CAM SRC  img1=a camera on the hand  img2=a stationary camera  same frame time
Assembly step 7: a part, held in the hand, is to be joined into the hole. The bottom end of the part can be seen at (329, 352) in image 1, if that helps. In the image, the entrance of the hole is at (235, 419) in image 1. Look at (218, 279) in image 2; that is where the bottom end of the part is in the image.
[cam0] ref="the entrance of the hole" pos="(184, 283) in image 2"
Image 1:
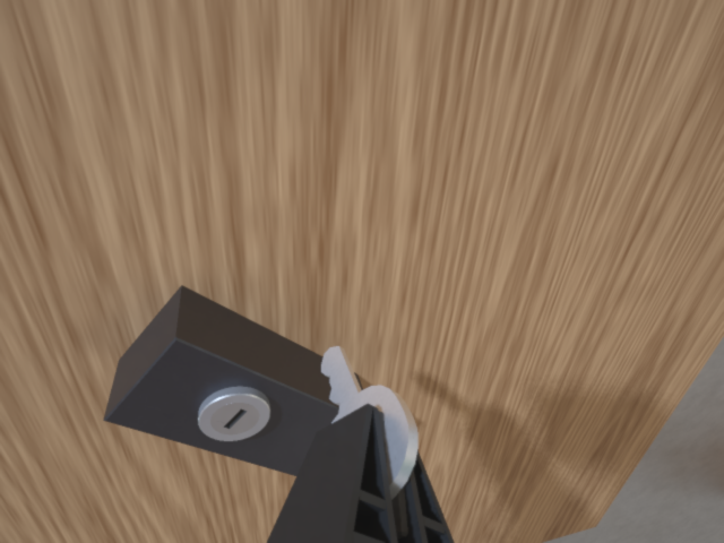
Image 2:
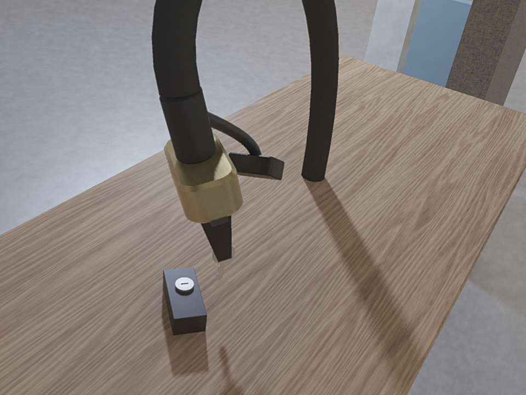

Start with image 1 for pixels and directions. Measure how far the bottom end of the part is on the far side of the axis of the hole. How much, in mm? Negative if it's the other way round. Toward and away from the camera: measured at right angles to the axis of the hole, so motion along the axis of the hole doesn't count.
-24.7
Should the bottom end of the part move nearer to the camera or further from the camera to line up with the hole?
further
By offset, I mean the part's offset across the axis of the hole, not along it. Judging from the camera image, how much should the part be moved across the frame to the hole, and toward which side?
30.2 mm toward the left
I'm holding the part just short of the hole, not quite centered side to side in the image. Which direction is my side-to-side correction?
Leftward.
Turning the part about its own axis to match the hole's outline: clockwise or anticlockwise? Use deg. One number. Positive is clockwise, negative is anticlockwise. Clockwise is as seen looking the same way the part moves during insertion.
0
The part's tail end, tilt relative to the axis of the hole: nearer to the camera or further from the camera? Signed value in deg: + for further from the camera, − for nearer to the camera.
-9
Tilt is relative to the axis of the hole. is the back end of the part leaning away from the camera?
no
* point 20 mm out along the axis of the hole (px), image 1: (237, 477)
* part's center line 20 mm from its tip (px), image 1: (346, 397)
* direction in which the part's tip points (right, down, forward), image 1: [-0.27, -0.40, 0.87]
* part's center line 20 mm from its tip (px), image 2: (221, 265)
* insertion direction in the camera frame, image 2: [-0.12, 0.82, 0.56]
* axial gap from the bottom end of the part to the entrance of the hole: 4.3 mm
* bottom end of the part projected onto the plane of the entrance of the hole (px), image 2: (218, 282)
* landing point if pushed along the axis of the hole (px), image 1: (326, 342)
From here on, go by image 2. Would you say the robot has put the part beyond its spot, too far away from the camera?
Yes
